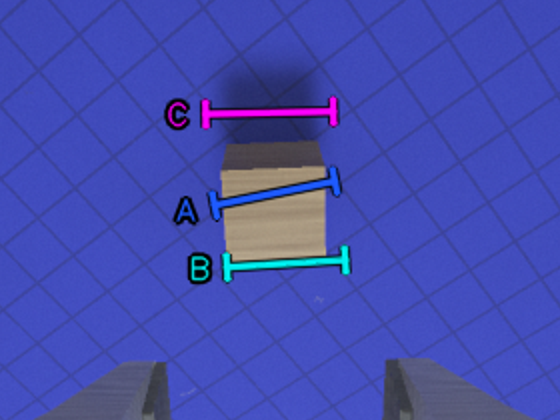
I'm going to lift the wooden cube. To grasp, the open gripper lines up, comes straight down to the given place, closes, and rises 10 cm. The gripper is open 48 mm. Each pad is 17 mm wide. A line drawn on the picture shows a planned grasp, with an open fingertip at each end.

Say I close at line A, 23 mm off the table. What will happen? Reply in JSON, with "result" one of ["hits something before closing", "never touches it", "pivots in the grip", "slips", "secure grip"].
{"result": "secure grip"}
